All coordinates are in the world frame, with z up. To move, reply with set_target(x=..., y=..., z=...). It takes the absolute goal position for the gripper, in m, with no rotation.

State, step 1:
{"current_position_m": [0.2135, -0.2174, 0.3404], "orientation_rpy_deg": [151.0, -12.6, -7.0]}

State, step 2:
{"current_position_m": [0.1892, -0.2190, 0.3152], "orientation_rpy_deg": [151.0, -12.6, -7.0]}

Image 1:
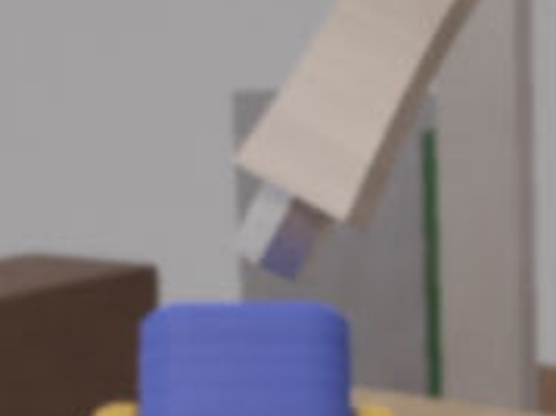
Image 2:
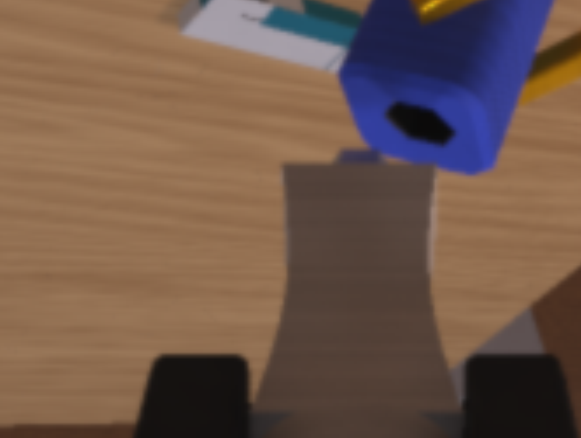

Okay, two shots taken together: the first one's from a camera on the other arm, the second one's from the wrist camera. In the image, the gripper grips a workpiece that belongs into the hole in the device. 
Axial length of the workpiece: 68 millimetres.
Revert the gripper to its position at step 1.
set_target(x=0.2135, y=-0.2174, z=0.3404)
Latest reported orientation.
[151.0, -12.6, -7.0]
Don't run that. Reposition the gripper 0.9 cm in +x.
set_target(x=0.1982, y=-0.2190, z=0.3152)
